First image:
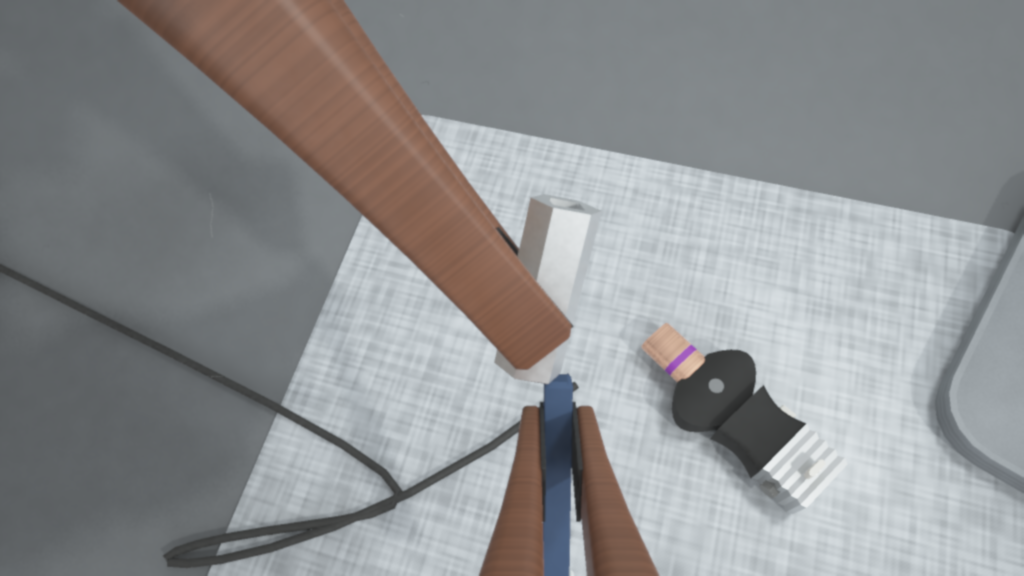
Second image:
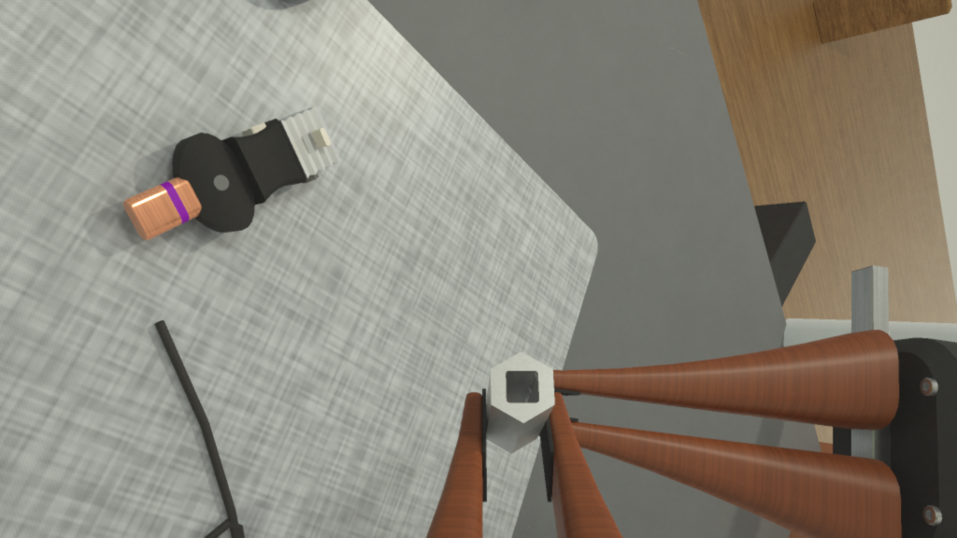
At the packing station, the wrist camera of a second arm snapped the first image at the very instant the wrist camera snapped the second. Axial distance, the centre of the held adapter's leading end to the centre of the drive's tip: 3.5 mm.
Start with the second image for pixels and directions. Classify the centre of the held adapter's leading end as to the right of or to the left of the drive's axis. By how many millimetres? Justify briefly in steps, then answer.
Leading end at (510, 424), drive at (501, 396)
Gap along the axis ≈ 3.5 mm
Pushed straight on, it lands at (510, 424)
Its miss has a component of 8.6 px to the right
Scale that way ≈ 3.82 px/mm
Offset = 8.6 / 3.82 = 2.3 mm
=> Right, 2.3 mm
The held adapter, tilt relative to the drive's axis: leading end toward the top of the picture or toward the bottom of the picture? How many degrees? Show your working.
Leading end at (510, 424)
30 mm back along its center line: (519, 395)
If it were straight, that would be at (515, 425)
The difference has a component of 30.5 px toward the top of the picture
At about 4.78 px/mm, that's 30.5 / 4.78 = 6.4 mm
Its rear end leans asin(6.4 / 30) = 12° that way, so its leading end points toward the bottom of the picture
=> Down, 12°
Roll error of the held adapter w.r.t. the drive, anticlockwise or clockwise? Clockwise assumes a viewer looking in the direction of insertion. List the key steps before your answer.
Across its leading end, its midline runs from (485, 424) to (536, 424)
Matched to the drive, that would run from (485, 421) to (535, 427)
So it's rolled about 7° anticlockwise
=> Anticlockwise
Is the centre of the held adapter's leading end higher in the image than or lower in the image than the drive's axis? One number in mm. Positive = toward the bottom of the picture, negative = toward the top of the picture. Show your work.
Leading end at (510, 424), drive at (501, 396)
Gap along the axis ≈ 3.5 mm
Pushed straight on, it lands at (510, 424)
Its miss has a component of 27.8 px toward the bottom of the picture
Scale that way ≈ 3.9 px/mm
Offset = 27.8 / 3.9 = 7.1 mm
=> 7.1
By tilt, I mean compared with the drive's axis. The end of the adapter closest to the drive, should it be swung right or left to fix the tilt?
It should be swung right.
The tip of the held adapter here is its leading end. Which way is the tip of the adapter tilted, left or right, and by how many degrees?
Left, 2 degrees
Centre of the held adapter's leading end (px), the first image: (527, 368)
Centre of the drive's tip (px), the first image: (558, 377)
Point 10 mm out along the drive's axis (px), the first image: (558, 335)
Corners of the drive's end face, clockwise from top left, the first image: (545, 372), (569, 372), (570, 382), (546, 382)
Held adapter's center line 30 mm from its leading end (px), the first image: (558, 237)
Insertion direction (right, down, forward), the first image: [0.01, 0.95, 0.30]
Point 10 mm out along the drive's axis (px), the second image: (502, 395)
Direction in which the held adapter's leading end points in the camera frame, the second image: [-0.02, 0.42, 0.91]
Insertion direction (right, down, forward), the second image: [0.02, 0.22, 0.98]
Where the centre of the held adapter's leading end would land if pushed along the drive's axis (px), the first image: (527, 383)
